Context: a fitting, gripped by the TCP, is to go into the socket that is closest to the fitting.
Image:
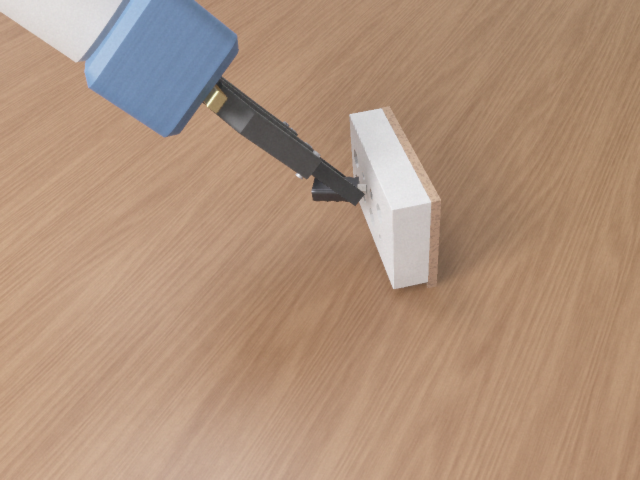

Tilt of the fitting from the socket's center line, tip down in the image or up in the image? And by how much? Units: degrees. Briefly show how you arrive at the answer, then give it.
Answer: Tip at (366, 189)
30 mm back along its center line: (316, 188)
If it were straight, that would be at (317, 199)
The difference has a component of 10.4 px up in the image
At about 1.68 px/mm, that's 10.4 / 1.68 = 6.2 mm
Its back end leans asin(6.2 / 30) = 12° that way, so its tip points down in the image
Answer: Down, 12 deg

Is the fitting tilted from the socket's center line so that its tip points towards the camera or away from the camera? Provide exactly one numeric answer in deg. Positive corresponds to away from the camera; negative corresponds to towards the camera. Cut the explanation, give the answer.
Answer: -15

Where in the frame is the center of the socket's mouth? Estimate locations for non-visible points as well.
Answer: (371, 194)

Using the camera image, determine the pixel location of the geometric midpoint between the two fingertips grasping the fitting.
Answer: (350, 190)

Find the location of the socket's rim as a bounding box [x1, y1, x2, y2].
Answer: [369, 188, 372, 199]

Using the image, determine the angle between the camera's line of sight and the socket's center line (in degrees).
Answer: 80 deg

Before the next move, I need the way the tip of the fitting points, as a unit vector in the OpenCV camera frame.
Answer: [0.99, 0.03, -0.17]

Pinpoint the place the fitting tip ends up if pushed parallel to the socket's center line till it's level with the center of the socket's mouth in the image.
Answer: (369, 188)
